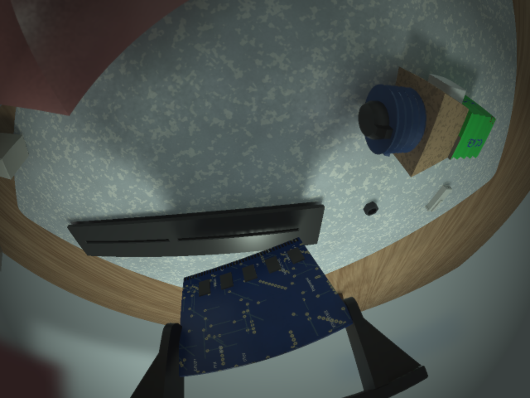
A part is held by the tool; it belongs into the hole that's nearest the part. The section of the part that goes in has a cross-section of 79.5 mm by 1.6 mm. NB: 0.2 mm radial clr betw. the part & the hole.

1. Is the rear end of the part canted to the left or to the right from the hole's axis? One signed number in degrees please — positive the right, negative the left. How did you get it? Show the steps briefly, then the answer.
Leading end at [240, 259]
50 mm back along its center line: [256, 326]
If it were straight, that would be at [244, 337]
The difference has a component of 11.4 px to the right
At about 2.12 px/mm, that's 11.4 / 2.12 = 5.4 mm
Its rear end leans asin(5.4 / 50) = 6° that way, so its leading end points to the left
Answer: 6

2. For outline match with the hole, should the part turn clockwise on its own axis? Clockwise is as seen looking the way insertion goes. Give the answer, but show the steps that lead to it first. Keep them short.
Across its leading end, its midline runs from [186, 277] to [296, 238]
Matched to the hole, that would run from [181, 268] to [297, 248]
So it's rolled about 12° anticlockwise
Answer: yes

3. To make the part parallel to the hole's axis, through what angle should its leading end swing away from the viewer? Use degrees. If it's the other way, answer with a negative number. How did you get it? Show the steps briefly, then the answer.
If it were straight, the part would be seen about 53° from end-on
It's seen about 40° from end-on
Its rear end leans 53 - 40 = 13° toward the viewer, so its leading end points away from the viewer
Answer: -13

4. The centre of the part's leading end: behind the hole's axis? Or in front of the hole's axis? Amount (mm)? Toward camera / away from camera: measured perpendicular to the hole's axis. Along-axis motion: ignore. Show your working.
Leading end at [240, 259], hole at [237, 235]
Gap along the axis ≈ 12.5 mm
Pushed straight in, it lands at [239, 244]
Its miss has a component of 9.1 px away from the viewer
Scale that way ≈ 1.02 px/mm
Offset = 9.1 / 1.02 = 8.9 mm
Answer: 8.9 mm behind

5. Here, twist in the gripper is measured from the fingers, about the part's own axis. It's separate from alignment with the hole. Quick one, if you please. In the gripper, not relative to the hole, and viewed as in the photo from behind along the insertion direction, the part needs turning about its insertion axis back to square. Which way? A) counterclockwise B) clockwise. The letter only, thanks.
B

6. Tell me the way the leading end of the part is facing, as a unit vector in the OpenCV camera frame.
[-0.23, -0.38, 0.90]

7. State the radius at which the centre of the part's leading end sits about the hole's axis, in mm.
9.0
